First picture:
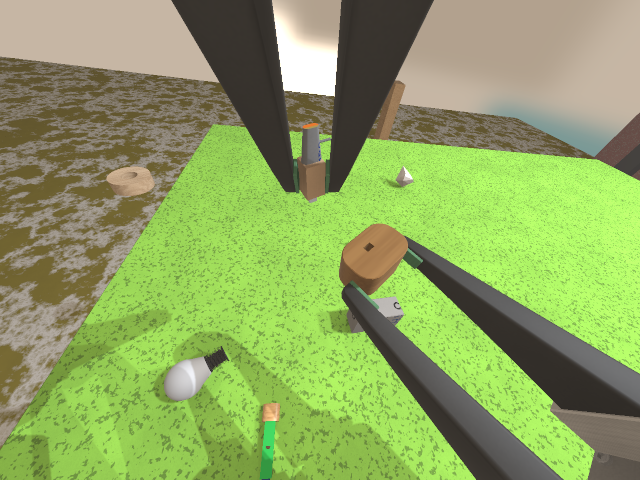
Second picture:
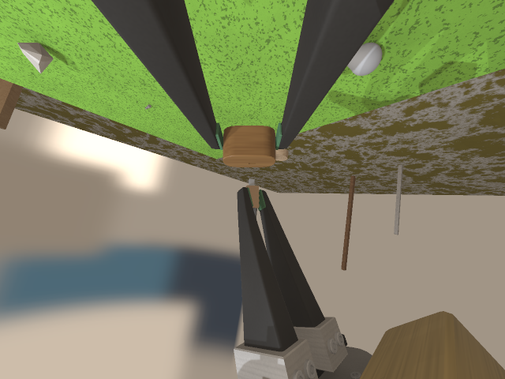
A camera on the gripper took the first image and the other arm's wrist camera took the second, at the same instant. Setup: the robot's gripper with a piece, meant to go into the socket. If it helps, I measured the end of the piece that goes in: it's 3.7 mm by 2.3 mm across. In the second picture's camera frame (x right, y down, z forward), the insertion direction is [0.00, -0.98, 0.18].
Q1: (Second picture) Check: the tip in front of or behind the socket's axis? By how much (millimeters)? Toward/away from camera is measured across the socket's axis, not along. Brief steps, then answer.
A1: The second picture: tip at [251, 179], socket at [252, 163]
The first picture: tip at [312, 200], socket at [368, 247]
Let g be the gap along the axis, d the offset away from the second picture's camera, and s the offset to the right in the second picture
s ≈ -0.3 mm
In the second picture it looks 11.4 mm out along the axis: 0.95 g + 0.32 d = 11.4
In the first picture it looks -30.4 mm across the axis (right is positive): -0.9 d - 0.43 s = -30.4
Solving: g = 0.6 mm, d = 33.9 mm
Answer: 33.9 mm behind
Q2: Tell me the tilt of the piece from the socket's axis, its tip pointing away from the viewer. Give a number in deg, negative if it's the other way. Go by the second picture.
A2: 0
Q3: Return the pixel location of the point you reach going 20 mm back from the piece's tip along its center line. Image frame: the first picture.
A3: [311, 162]
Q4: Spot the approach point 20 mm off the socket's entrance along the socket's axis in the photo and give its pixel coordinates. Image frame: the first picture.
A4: [380, 212]
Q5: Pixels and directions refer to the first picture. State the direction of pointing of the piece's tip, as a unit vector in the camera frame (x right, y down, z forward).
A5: [-0.01, 0.59, 0.81]
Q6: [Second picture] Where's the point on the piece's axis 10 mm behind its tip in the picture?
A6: [251, 192]
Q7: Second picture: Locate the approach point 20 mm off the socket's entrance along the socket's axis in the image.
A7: [252, 199]
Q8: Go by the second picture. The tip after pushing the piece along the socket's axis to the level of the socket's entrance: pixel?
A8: [251, 178]
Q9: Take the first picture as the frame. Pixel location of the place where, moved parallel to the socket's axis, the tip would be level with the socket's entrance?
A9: [312, 201]
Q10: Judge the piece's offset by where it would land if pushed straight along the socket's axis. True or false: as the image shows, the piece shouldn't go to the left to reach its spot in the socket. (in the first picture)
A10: True
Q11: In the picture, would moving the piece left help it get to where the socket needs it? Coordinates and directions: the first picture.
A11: No
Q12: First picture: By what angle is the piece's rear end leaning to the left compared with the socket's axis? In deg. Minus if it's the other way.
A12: 0
